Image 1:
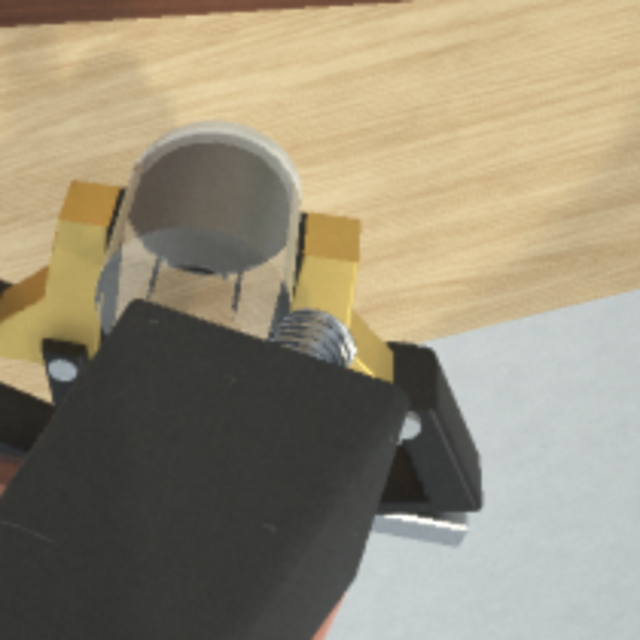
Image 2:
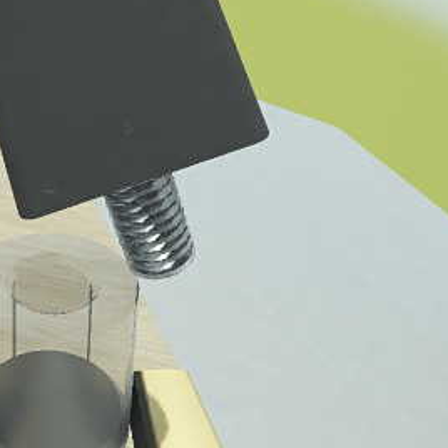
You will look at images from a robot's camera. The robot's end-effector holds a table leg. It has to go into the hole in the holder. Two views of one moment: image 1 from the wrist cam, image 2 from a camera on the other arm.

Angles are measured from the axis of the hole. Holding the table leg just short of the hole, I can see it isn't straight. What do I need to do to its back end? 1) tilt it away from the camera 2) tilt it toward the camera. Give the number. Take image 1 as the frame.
1
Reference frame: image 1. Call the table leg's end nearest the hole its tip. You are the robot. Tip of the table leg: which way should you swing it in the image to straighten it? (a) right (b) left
b
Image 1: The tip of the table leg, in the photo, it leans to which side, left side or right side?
right
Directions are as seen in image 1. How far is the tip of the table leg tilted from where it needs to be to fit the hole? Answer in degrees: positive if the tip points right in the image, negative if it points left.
+19°
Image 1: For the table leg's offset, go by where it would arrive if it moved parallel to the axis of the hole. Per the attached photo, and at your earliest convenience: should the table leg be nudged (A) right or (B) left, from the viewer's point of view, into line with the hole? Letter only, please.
B
